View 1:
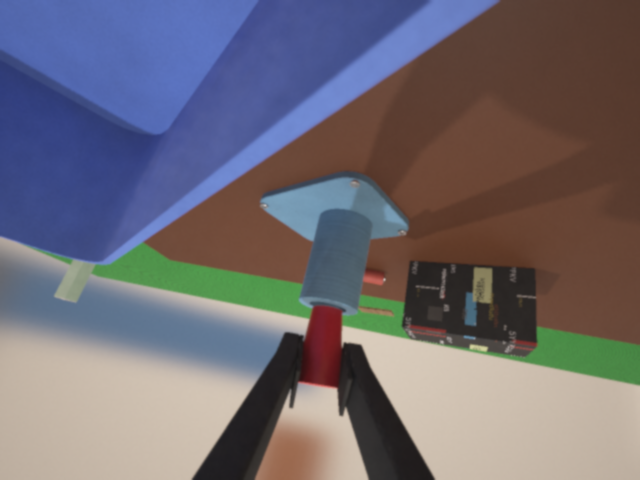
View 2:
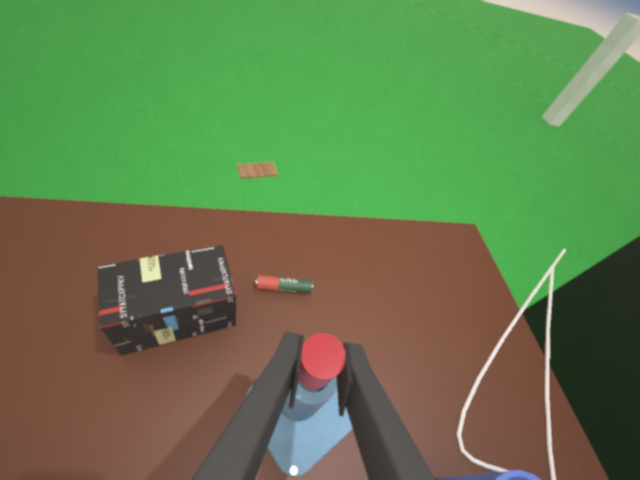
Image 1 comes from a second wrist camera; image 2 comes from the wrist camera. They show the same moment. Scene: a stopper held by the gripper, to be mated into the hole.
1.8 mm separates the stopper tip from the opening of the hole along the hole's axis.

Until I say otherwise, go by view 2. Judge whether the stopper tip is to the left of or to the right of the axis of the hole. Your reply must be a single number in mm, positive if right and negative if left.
-0.2
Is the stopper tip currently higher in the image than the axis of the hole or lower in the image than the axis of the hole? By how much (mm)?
1.3 mm lower
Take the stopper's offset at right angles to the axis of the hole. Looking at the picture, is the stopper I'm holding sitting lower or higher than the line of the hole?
lower
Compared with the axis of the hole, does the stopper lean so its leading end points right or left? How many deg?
4° right
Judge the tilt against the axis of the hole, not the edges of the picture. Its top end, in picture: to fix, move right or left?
right
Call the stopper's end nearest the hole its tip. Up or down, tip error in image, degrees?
Up 3°
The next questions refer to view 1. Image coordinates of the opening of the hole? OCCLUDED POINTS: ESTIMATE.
(327, 307)
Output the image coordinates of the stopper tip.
(327, 310)
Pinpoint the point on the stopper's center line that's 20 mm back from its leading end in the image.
(321, 350)
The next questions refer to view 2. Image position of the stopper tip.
(313, 374)
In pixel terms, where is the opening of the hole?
(313, 373)
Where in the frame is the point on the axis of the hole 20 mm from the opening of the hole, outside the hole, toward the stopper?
(321, 361)
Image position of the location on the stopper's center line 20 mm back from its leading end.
(318, 364)
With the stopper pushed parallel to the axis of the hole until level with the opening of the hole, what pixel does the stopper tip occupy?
(312, 375)
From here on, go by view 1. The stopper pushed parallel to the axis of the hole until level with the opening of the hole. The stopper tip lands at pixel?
(328, 306)
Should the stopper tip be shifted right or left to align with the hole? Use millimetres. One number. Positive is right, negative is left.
-0.1
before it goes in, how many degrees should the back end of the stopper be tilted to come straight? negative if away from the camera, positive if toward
-3°
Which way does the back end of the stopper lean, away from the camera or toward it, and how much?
Toward the camera, 3 degrees.
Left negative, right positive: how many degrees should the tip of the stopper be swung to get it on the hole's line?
4°
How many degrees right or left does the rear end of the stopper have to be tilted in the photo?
4° left.
